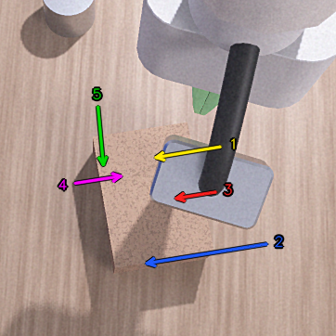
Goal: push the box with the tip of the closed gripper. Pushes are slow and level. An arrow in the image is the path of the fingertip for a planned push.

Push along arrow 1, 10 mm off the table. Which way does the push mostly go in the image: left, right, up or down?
left

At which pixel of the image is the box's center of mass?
[150, 198]

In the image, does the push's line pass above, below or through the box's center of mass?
Above it

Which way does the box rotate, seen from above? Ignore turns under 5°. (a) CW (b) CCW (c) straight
b
